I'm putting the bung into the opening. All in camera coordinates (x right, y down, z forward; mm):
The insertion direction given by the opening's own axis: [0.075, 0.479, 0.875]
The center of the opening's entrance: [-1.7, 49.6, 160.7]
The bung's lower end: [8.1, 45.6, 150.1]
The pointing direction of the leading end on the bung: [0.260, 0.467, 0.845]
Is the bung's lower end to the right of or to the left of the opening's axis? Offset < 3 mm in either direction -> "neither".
Right
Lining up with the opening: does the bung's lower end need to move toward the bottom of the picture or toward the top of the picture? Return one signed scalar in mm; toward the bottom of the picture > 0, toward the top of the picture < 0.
-1.6
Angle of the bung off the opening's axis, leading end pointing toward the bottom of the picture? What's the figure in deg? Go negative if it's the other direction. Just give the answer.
0
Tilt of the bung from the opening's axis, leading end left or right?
Right
